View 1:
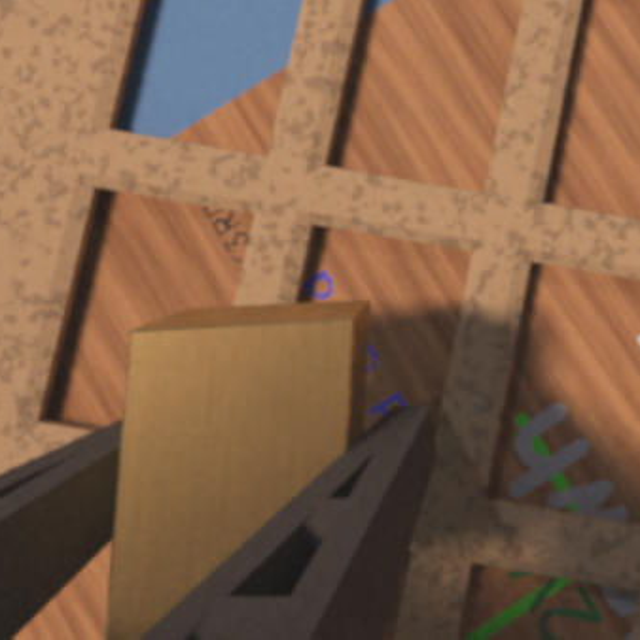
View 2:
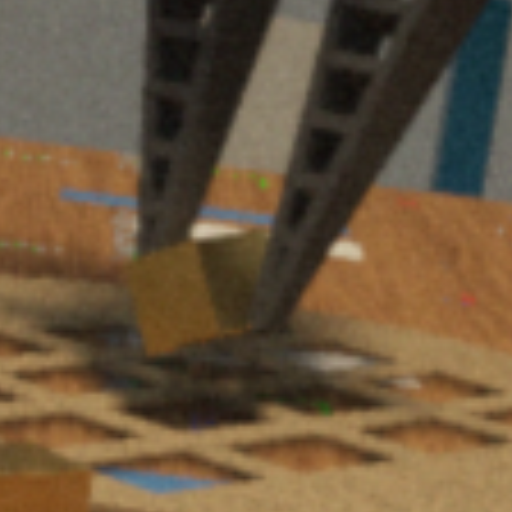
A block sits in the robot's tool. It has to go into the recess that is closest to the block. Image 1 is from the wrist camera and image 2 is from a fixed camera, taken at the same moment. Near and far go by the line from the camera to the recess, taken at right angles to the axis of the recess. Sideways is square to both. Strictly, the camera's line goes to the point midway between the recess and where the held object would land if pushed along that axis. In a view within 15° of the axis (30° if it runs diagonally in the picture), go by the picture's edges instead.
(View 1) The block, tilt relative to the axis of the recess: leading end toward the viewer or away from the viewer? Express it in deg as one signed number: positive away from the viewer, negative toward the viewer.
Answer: 25

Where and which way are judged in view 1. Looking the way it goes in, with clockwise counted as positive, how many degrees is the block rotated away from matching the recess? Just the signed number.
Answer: -10
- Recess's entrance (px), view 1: (363, 356)
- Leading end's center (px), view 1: (276, 422)
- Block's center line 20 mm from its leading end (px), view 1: (240, 467)
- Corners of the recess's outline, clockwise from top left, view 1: (307, 224), (469, 251), (420, 492), (254, 463)
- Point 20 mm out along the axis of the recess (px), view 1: (270, 389)
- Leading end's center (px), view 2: (219, 337)
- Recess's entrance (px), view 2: (192, 410)
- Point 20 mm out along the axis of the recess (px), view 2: (204, 322)
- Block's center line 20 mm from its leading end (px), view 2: (196, 250)
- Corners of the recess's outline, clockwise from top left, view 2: (96, 402), (203, 391), (286, 417), (180, 430)
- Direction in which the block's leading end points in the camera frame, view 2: [0.26, 0.96, 0.11]
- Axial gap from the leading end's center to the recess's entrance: 16.4 mm
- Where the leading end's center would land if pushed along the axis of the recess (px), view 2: (209, 408)
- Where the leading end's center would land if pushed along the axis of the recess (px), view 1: (352, 390)
